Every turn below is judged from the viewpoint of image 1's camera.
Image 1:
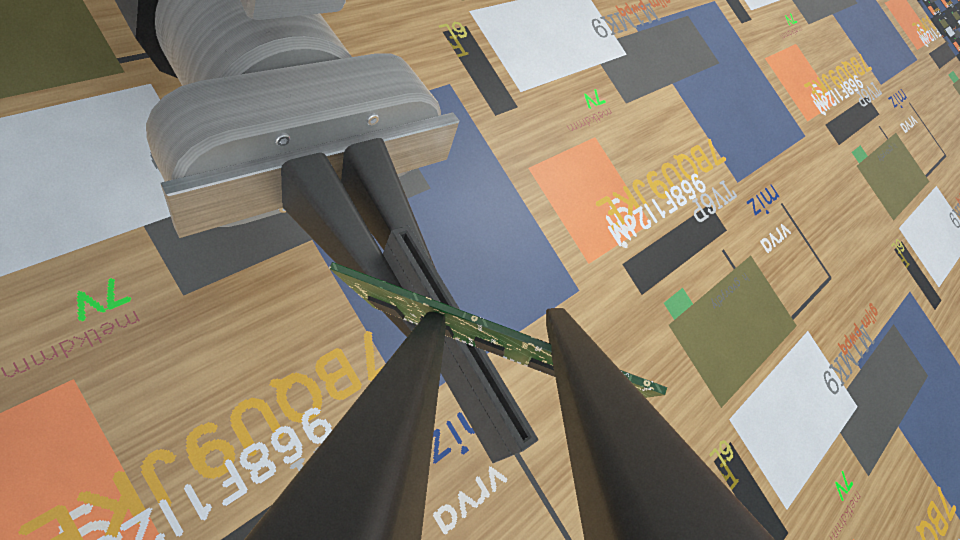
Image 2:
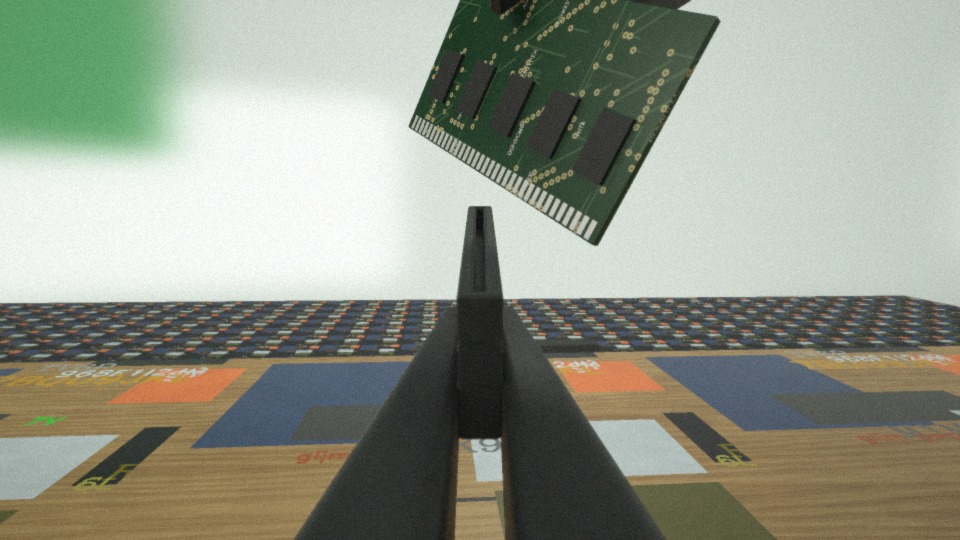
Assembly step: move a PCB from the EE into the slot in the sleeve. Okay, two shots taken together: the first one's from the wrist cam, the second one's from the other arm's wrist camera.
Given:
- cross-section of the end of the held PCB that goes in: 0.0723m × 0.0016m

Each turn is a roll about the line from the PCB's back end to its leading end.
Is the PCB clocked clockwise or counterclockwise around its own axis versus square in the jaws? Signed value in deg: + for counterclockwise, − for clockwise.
-22
